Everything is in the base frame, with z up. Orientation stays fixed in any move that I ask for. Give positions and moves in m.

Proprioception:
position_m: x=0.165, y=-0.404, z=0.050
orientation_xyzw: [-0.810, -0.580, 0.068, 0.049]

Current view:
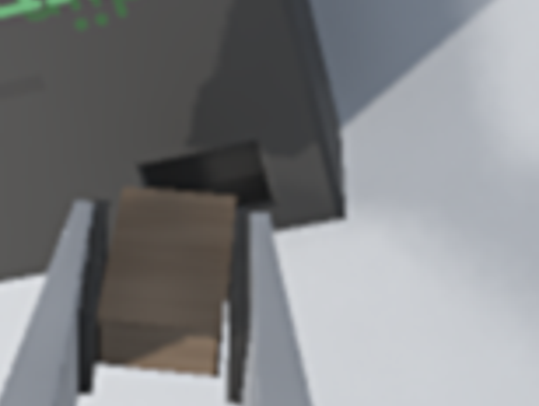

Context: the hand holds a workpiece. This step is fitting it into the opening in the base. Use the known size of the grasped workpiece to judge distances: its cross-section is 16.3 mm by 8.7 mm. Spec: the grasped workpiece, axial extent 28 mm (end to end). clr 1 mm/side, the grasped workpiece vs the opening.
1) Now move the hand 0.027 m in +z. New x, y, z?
x=0.165, y=-0.404, z=0.077
